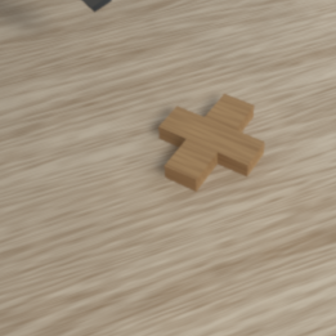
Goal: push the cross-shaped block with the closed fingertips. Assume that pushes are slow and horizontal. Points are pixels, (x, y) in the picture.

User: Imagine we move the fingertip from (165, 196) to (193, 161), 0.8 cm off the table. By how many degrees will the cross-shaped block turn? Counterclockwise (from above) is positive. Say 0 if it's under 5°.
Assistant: 0

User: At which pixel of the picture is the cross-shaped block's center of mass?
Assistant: (210, 140)

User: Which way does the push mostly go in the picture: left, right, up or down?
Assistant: up
